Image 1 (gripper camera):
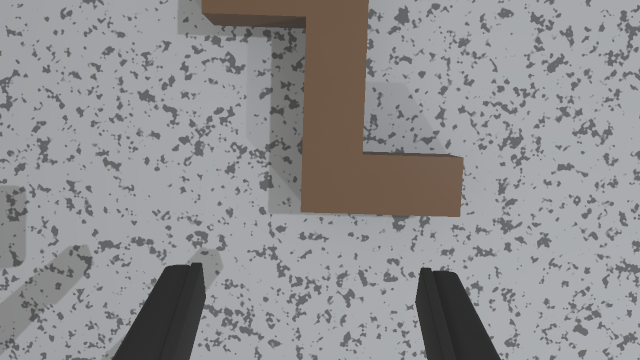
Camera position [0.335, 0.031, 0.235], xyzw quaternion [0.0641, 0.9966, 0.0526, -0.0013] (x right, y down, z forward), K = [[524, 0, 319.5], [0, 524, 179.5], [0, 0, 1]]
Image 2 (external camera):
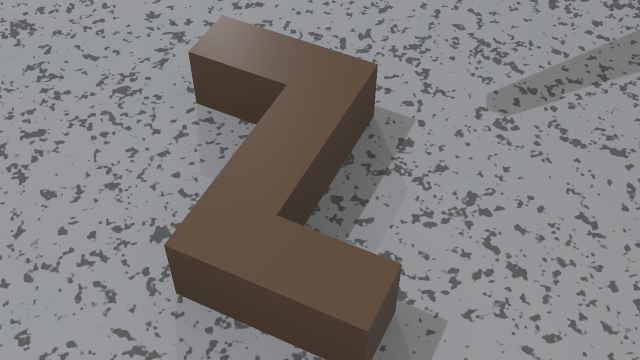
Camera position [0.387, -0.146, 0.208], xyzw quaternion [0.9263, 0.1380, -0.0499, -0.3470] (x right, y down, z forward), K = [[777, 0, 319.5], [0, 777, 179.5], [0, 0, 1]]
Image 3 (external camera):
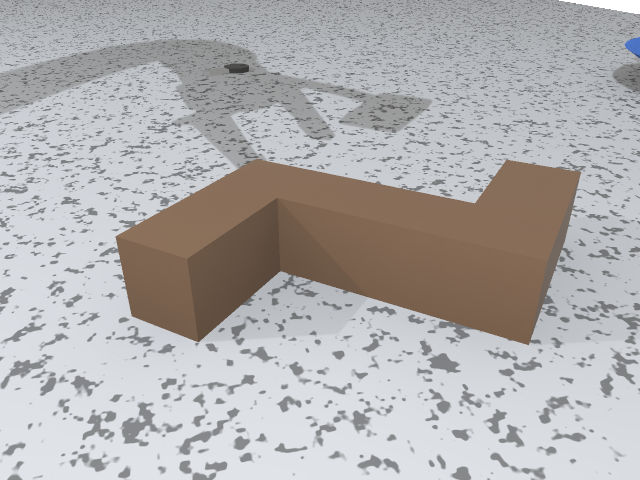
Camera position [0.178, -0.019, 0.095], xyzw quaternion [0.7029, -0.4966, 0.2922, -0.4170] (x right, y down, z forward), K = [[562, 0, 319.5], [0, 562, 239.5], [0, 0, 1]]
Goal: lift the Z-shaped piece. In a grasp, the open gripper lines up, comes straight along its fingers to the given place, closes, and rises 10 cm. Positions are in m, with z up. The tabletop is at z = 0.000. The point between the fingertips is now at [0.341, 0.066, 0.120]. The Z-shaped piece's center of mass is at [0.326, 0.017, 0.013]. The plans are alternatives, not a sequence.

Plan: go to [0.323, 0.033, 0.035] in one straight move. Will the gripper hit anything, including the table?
No.

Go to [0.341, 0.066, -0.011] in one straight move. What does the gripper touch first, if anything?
The Z-shaped piece

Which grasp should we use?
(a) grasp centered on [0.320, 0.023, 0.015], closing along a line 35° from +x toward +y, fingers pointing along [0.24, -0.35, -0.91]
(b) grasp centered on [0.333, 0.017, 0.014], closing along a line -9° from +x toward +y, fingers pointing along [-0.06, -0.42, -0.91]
(b)

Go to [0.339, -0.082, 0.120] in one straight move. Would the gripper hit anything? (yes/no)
no

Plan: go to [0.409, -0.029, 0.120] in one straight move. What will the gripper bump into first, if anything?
Nothing

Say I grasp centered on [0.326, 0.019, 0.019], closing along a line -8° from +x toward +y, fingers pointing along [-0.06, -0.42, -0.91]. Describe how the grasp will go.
It's held firmly, and lifts cleanly.
